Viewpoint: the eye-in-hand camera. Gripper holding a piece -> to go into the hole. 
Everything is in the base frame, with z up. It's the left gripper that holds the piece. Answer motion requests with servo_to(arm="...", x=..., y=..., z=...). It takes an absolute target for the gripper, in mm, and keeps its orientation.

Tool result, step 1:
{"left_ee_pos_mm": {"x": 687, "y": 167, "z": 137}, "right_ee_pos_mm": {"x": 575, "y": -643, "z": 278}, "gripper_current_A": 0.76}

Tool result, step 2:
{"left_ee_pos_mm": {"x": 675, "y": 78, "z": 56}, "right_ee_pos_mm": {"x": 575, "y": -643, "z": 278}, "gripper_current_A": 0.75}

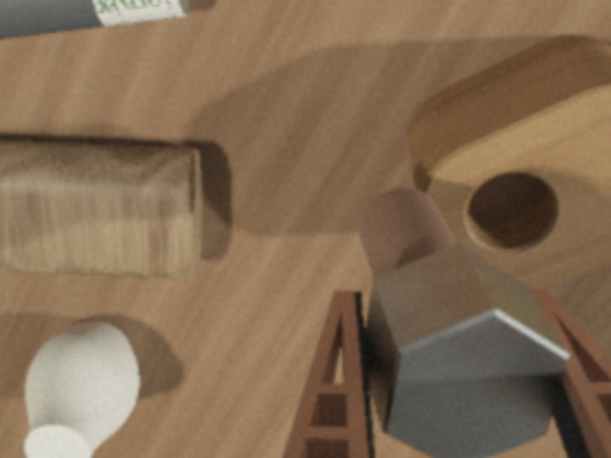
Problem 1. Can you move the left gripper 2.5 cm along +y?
servo_to(arm="left", x=675, y=103, z=56)
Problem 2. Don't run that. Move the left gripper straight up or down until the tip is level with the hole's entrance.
servo_to(arm="left", x=675, y=78, z=51)
